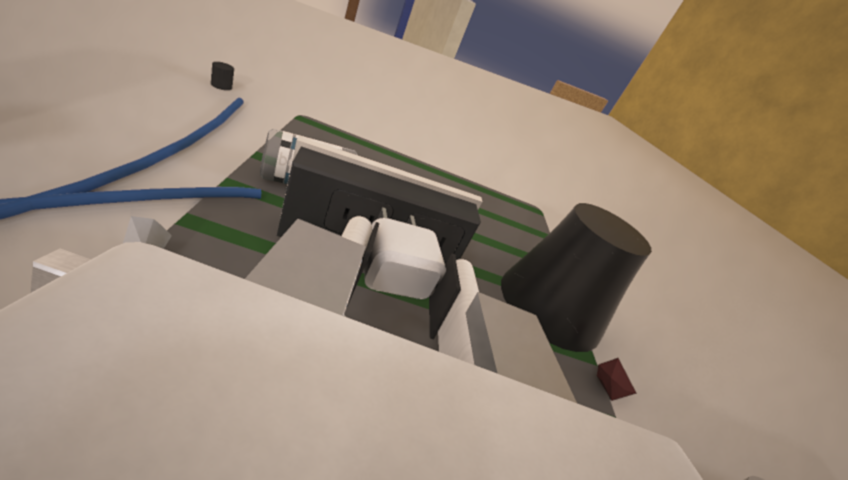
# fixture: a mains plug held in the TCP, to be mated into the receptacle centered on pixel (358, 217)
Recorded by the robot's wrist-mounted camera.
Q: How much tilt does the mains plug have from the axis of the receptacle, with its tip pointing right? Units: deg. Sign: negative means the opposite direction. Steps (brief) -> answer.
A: Tip at (395, 217)
30 mm back along its center line: (403, 262)
If it were straight, that would be at (393, 261)
The difference has a component of 10.5 px right
At about 2.73 px/mm, that's 10.5 / 2.73 = 3.8 mm
Its tail end leans asin(3.8 / 30) = 7° that way, so its tip points left
Answer: -7
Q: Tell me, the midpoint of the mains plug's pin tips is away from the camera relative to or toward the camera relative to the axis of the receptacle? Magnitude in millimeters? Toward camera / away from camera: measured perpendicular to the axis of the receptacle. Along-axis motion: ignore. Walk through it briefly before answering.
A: Tip at (395, 217), receptacle at (358, 217)
Gap along the axis ≈ 26.4 mm
Pushed straight in, it lands at (396, 187)
Its miss has a component of 34.9 px toward the camera
Scale that way ≈ 1.76 px/mm
Offset = 34.9 / 1.76 = 19.8 mm
Answer: toward, 19.8 mm
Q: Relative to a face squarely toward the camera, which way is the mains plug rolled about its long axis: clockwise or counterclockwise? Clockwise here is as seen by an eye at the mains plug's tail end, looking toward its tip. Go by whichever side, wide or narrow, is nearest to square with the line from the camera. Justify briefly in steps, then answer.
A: Across its tip, its midline runs from (379, 212) to (410, 221)
Square to the camera, that would run from (378, 220) to (411, 214)
So it's rolled about 30° clockwise
Answer: clockwise
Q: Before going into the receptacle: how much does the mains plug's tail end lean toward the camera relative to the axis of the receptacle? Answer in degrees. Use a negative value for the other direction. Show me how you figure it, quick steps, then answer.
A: If it were straight, the mains plug would be seen about 33° from end-on
It's seen about 34° from end-on
Its tail end leans 34 - 33 = 1° away from the camera, so its tip points toward the camera
Answer: -1
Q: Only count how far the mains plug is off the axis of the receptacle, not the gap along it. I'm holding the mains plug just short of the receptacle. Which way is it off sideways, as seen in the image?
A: Right.
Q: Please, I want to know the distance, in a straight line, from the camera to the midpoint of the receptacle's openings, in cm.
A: 20.4 cm
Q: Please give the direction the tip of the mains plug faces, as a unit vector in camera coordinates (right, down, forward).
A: [-0.16, -0.60, 0.78]
